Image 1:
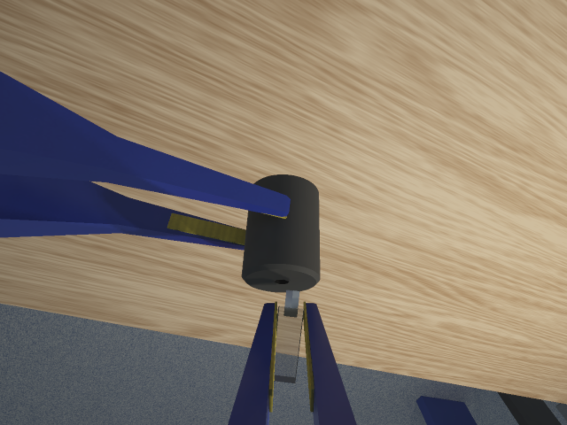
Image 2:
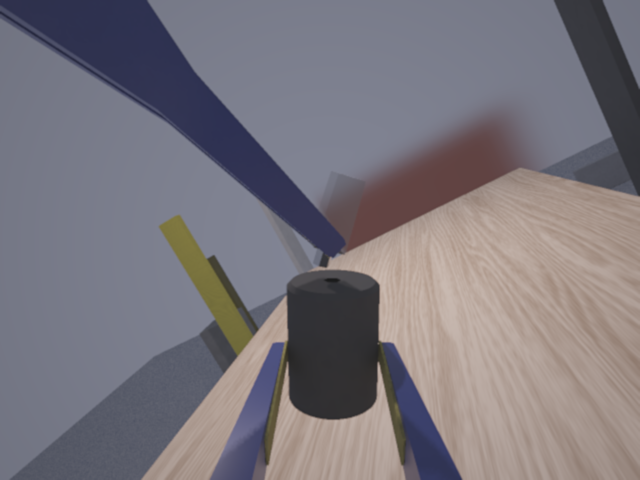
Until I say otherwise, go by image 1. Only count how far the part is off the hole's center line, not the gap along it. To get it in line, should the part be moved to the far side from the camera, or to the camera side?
To the far side from the camera, 2.7 mm.

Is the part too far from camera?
No

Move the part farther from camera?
Yes

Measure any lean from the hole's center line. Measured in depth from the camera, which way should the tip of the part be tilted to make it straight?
Away from the camera

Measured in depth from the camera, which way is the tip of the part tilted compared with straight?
Toward the camera

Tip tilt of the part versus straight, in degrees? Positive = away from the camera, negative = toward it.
-16.4°

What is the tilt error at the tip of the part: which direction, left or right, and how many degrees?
Right, 4.5°

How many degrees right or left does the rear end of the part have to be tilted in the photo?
4.5° right.

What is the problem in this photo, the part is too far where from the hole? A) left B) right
B

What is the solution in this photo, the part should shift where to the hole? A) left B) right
A

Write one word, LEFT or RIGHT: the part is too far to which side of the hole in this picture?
RIGHT
